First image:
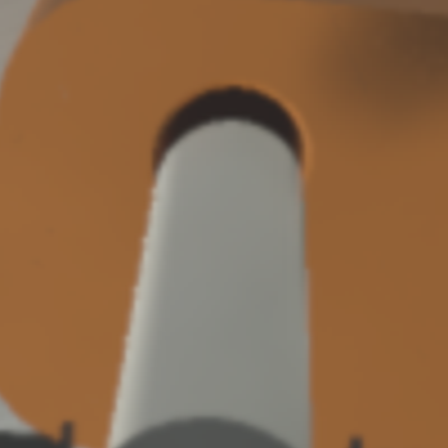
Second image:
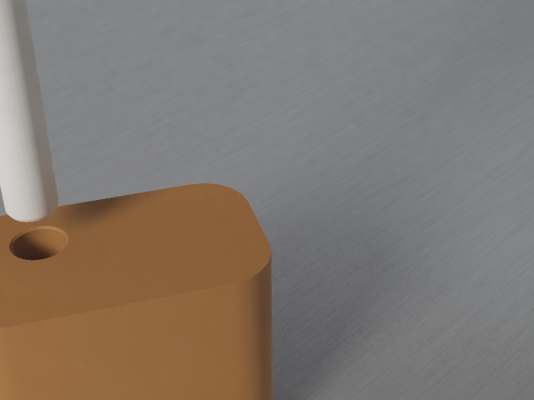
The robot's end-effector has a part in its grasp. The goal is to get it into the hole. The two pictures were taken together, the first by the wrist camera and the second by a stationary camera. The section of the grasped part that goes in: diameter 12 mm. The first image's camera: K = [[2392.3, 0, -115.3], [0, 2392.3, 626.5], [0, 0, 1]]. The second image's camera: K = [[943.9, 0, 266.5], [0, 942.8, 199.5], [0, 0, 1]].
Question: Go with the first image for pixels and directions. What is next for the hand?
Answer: It's lined up and straight, so guide it straight in.
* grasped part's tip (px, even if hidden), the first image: [229, 191]
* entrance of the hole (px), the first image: [231, 159]
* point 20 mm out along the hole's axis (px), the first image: [227, 223]
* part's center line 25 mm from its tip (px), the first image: [222, 279]
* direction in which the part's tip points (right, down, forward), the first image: [0.15, -0.42, 0.89]
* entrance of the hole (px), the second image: [39, 242]
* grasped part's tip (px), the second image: [32, 208]
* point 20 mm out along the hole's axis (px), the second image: [25, 169]
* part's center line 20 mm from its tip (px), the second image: [18, 131]
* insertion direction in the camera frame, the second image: [0.01, 0.83, 0.55]
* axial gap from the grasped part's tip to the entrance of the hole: 10 mm
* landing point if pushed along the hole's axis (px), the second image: [39, 243]
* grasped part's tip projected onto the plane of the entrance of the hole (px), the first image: [231, 161]

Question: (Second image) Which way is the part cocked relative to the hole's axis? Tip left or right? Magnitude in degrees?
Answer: 0°
